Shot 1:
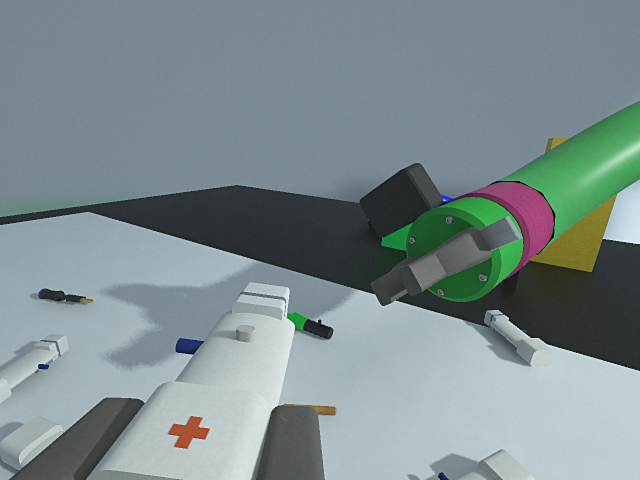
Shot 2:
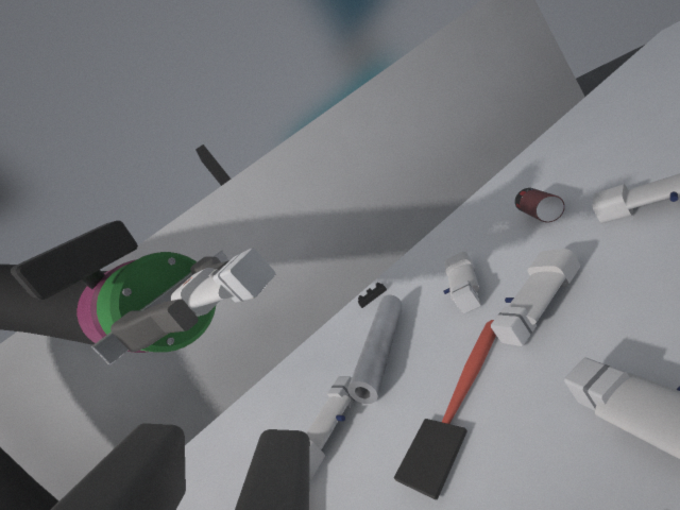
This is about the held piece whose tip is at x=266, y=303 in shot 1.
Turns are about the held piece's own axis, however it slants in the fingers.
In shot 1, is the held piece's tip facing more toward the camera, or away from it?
Away
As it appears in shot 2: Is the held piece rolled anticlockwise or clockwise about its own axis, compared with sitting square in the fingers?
Anticlockwise
